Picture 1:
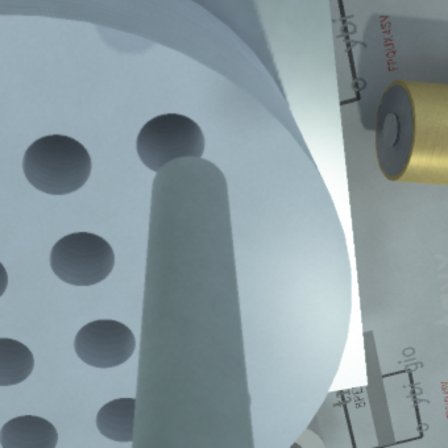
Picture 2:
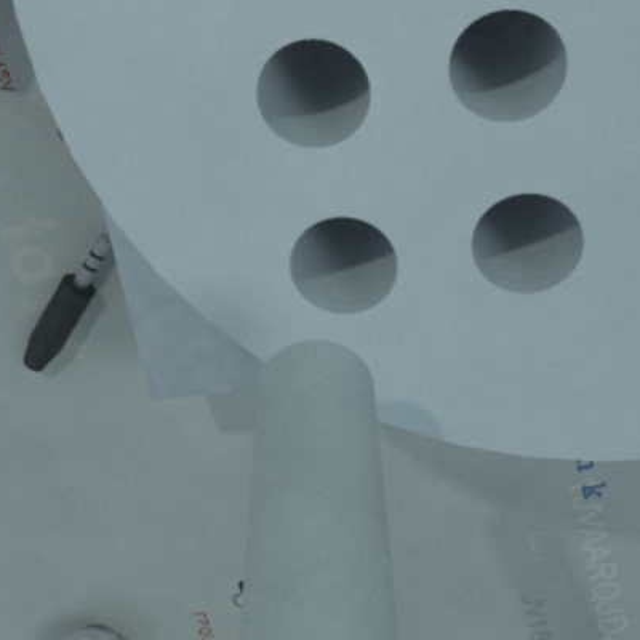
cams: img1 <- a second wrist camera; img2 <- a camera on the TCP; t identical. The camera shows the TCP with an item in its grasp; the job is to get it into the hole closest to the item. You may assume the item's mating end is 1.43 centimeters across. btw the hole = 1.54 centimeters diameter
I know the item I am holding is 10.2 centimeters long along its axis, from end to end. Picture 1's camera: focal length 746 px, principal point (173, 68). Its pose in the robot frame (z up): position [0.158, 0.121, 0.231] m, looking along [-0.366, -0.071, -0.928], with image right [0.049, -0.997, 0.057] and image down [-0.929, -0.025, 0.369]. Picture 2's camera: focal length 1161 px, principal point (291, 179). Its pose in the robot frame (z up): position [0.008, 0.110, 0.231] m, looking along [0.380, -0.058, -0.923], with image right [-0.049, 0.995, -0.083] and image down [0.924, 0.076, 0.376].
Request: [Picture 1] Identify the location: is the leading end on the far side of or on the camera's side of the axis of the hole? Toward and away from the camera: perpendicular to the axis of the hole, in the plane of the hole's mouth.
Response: camera's side
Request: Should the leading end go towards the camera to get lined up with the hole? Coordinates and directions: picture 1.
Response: no
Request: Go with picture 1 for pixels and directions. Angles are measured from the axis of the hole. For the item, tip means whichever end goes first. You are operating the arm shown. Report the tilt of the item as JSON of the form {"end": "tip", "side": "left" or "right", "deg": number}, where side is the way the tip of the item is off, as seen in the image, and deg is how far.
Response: {"end": "tip", "side": "right", "deg": 4}
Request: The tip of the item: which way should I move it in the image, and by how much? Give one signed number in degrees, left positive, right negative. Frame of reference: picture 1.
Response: 4°
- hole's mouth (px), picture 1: (170, 144)
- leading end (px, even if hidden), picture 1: (189, 186)
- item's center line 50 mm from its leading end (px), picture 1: (192, 390)
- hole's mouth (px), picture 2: (343, 266)
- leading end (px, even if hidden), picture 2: (315, 386)
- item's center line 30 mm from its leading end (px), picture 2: (317, 549)
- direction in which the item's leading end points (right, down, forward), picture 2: [0.01, -0.37, 0.93]
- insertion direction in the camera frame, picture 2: [0.08, -0.38, 0.92]
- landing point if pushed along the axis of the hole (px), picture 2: (326, 291)
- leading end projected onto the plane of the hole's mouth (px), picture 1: (180, 127)
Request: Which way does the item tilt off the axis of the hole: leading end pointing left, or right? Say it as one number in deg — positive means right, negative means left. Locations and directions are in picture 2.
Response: -4
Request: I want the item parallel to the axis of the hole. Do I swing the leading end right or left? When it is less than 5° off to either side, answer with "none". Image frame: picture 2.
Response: none
